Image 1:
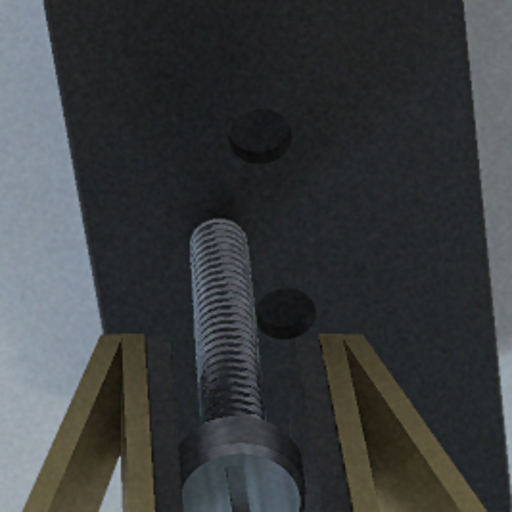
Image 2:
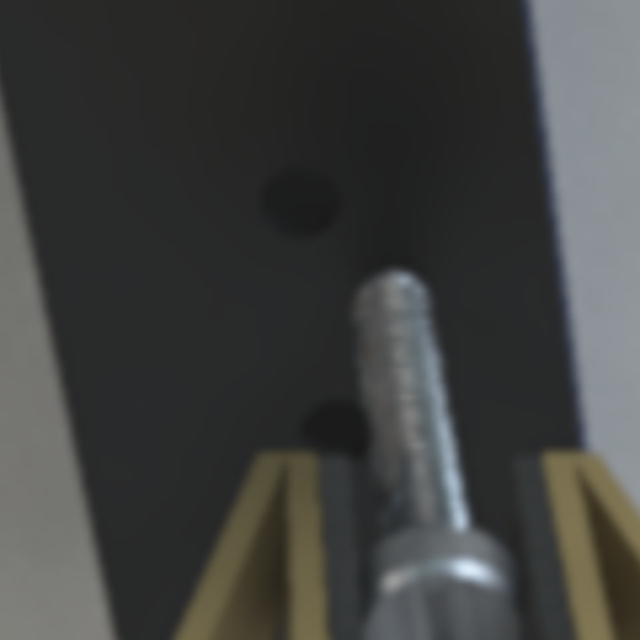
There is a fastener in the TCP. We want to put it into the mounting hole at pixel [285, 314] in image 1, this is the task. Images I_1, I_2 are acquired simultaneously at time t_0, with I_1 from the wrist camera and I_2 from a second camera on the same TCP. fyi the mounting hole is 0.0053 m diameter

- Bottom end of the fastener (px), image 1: (218, 241)
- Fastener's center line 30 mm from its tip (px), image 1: (237, 474)
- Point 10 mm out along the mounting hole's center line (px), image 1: (297, 386)
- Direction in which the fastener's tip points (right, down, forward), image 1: [0.02, -0.37, 0.93]
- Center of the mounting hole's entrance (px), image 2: (300, 203)
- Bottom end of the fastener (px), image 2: (391, 304)
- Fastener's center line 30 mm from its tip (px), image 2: (437, 602)
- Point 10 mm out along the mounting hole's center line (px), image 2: (305, 287)
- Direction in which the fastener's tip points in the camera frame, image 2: [-0.02, -0.37, 0.93]
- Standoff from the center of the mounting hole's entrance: 0 mm
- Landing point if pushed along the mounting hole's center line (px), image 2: (391, 303)
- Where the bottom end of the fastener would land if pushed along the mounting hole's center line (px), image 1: (218, 240)
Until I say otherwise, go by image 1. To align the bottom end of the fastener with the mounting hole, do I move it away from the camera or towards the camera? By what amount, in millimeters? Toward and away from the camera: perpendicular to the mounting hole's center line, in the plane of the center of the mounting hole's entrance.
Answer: Away, 8 mm
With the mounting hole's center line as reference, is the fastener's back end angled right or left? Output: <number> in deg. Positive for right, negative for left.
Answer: -1
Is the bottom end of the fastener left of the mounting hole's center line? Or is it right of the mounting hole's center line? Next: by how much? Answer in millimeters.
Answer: Left, 5 mm
